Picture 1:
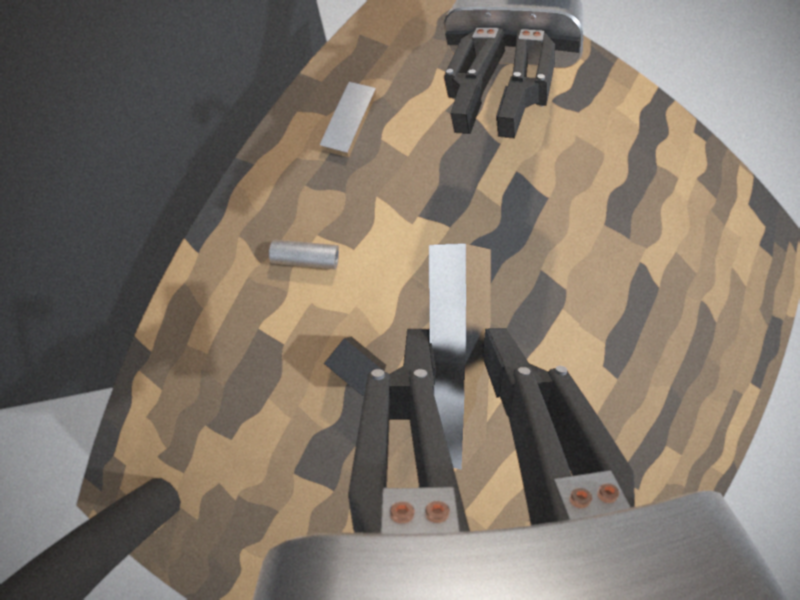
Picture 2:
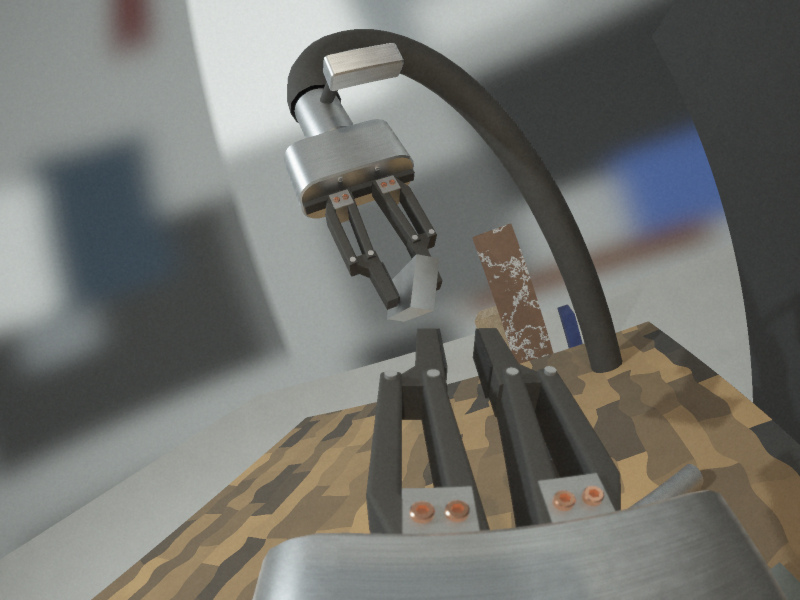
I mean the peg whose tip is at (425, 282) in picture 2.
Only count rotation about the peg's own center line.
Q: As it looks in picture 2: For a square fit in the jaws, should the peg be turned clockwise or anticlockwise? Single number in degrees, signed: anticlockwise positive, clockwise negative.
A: 29
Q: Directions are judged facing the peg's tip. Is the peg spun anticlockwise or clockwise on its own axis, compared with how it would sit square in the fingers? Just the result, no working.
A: Clockwise
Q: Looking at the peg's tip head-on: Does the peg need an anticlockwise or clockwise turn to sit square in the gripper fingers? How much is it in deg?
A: Anticlockwise, 29°
